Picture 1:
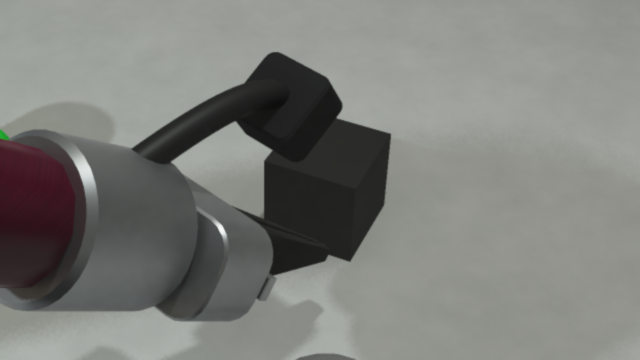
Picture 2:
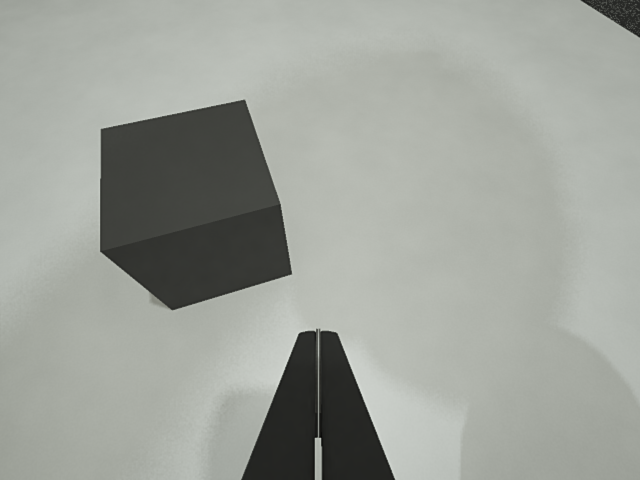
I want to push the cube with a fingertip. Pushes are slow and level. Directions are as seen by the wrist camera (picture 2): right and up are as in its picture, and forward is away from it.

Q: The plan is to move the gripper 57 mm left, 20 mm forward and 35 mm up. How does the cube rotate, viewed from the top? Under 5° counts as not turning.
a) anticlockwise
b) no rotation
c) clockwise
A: c

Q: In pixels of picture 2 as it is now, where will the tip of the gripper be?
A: (167, 229)

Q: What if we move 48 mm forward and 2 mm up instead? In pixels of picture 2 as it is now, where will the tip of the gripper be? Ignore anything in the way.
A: (318, 302)
